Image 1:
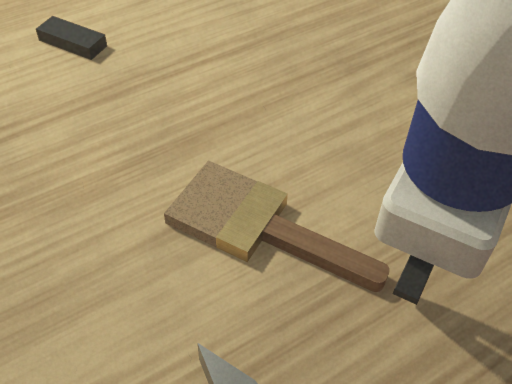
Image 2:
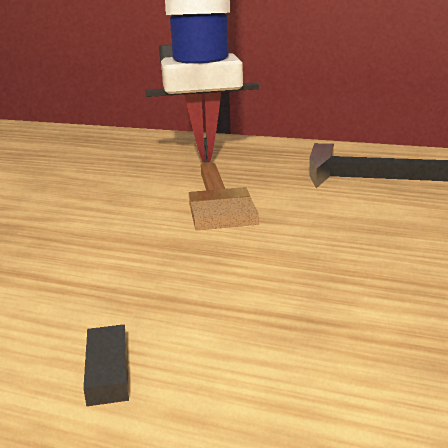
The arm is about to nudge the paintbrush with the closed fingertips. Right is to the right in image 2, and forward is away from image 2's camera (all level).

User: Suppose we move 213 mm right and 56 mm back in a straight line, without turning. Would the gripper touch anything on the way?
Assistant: Yes
